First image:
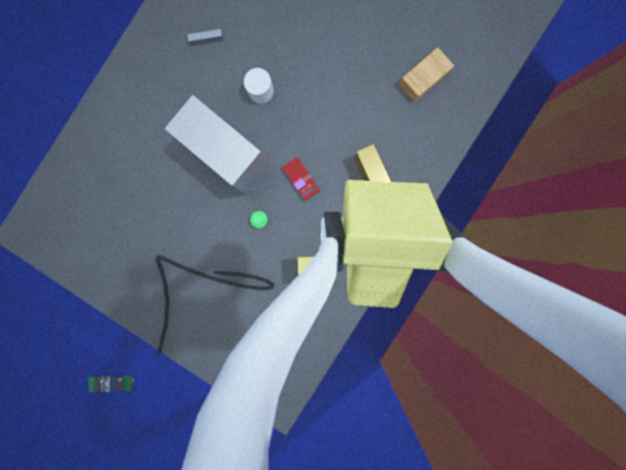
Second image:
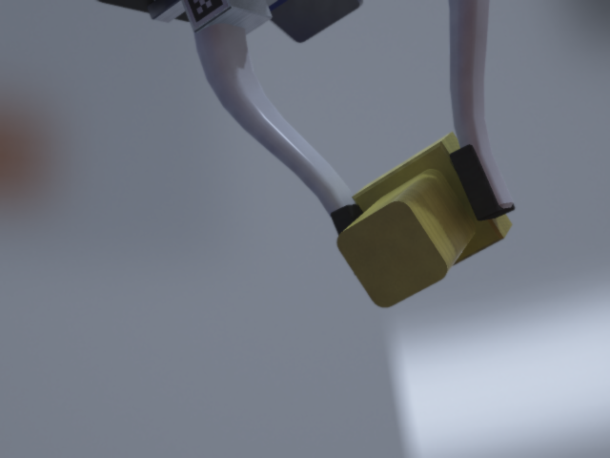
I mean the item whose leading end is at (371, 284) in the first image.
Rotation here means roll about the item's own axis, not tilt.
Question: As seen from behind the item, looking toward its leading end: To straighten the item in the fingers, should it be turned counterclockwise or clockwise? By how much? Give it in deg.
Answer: 5° counterclockwise
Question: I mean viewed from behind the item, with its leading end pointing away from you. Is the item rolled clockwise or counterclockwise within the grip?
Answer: clockwise
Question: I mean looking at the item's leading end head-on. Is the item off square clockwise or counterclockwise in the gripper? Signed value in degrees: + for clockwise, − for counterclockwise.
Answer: -5
